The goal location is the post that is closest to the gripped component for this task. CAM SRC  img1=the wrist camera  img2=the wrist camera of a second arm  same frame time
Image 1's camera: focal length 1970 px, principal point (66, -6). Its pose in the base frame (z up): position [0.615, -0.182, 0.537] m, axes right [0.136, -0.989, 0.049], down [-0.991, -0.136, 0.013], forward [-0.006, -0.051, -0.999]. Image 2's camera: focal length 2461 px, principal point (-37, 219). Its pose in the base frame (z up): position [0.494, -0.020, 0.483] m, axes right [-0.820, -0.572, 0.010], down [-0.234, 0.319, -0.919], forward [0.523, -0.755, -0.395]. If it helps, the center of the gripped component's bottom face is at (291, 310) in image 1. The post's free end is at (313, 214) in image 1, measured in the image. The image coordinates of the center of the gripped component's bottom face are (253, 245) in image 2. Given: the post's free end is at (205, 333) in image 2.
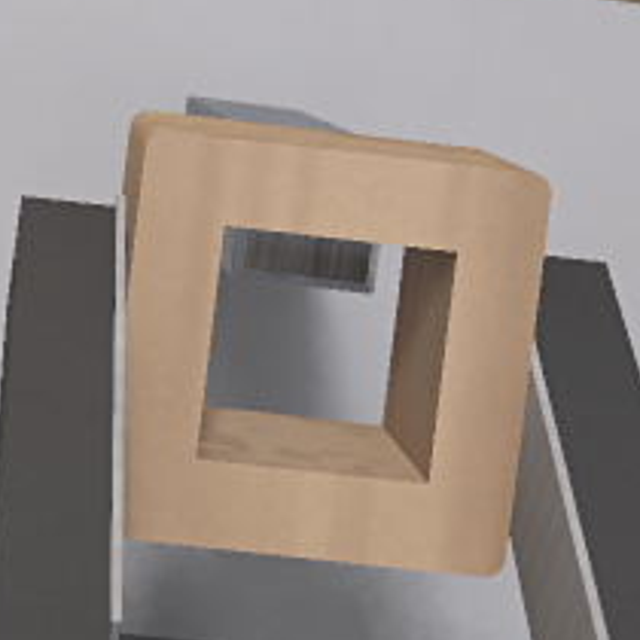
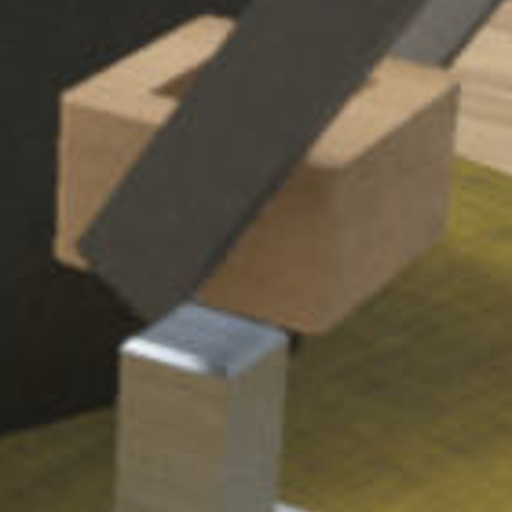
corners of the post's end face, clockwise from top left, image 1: (260, 144), (383, 160), (366, 284), (243, 268)
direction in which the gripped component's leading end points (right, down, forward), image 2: [-0.02, 0.91, 0.41]
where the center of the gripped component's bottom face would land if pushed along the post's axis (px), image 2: (246, 361)
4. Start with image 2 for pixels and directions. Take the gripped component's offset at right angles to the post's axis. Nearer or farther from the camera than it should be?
nearer
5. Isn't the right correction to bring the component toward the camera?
No
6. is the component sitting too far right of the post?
yes
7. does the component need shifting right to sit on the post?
no
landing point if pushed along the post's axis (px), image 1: (266, 284)
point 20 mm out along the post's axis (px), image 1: (362, 249)
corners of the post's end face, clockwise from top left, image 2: (134, 338), (186, 302), (276, 328), (225, 366)
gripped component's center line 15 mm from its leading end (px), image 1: (324, 352)
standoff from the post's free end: 12.2 mm
